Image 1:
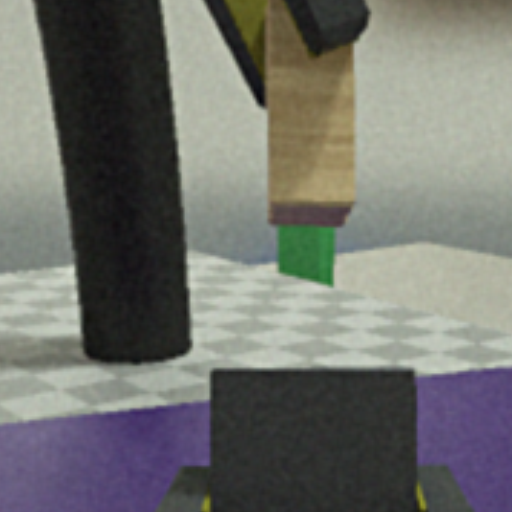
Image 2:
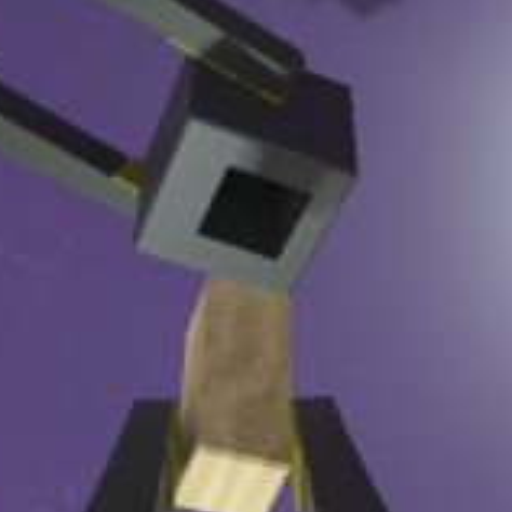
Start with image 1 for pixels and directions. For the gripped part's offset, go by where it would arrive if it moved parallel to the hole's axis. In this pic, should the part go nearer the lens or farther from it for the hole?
Farther
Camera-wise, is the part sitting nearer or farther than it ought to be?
nearer
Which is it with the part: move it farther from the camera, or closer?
Move it farther from the camera, 2.3 mm.
